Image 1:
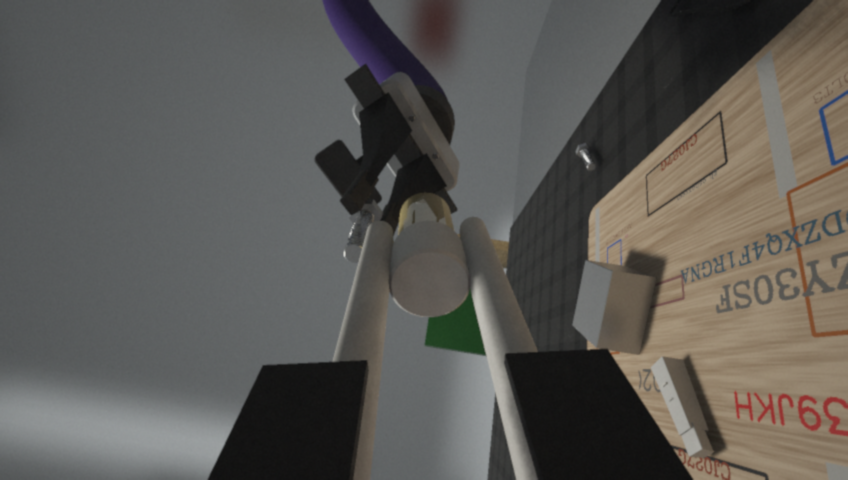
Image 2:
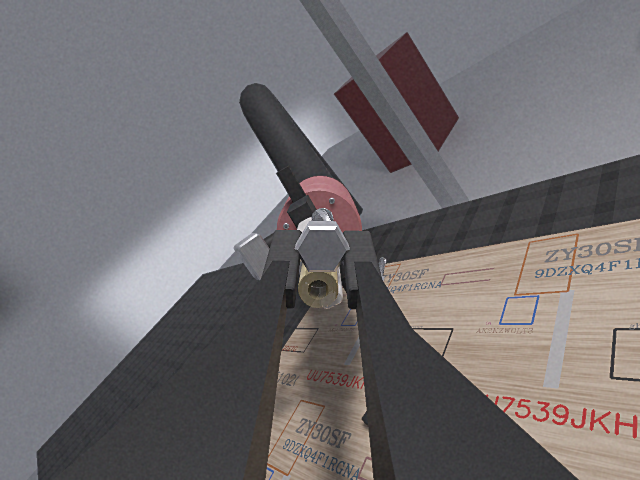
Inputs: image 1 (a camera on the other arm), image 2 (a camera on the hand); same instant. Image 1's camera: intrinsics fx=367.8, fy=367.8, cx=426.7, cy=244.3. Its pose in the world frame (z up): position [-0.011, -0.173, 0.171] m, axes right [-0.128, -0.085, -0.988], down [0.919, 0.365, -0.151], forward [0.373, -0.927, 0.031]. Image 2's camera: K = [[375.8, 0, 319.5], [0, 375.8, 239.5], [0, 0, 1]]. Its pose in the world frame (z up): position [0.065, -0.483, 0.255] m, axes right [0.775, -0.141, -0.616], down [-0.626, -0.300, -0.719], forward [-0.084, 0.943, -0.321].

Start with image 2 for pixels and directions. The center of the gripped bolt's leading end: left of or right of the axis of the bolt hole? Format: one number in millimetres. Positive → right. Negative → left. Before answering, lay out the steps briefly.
Tip at (322, 218), bolt hole at (318, 289)
Gap along the axis ≈ 8.8 mm
Pushed straight in, it lands at (322, 214)
Its miss has a component of 2.2 px right
Scale that way ≈ 2.06 px/mm
Offset = 2.2 / 2.06 = 1.1 mm
Final answer: +1.1

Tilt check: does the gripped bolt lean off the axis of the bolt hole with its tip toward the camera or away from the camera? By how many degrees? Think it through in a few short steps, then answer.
Tip at (322, 218)
30 mm back along its center line: (322, 235)
If it were straight, that would be at (322, 235)
The difference has a component of 0.0 px away from the camera
At about 2.61 px/mm, that's 0.0 / 2.61 = 0.0 mm
Its rear end leans asin(0.0 / 30) = 0° that way
Final answer: 0°

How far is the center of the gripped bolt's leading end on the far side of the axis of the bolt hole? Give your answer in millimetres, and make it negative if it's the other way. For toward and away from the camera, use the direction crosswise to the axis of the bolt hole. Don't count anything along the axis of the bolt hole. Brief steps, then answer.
Image 2: tip at (322, 218), bolt hole at (318, 289)
Image 1: tip at (354, 254), bolt hole at (425, 216)
Let g be the gap along the axis, d the offset away from image 2's camera, and s the offset to the right in image 2
s ≈ 1.1 mm
In image 2 it looks -31.7 mm out along the axis: 0.39 g + 0.92 d - 0.01 s = -31.7
In image 1 it looks -32.6 mm across the axis (right is positive): 0.87 d + 0.49 s = -32.6
Solving: g = 8.6 mm, d = -38.1 mm
Final answer: -38.1
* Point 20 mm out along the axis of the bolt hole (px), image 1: (424, 198)
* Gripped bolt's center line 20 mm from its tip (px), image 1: (360, 234)
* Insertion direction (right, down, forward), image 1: [0.03, 0.46, -0.89]
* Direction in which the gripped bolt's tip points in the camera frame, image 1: [0.03, 0.46, -0.89]
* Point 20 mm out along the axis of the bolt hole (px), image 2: (317, 307)
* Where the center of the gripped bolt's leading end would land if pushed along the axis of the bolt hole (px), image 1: (351, 264)
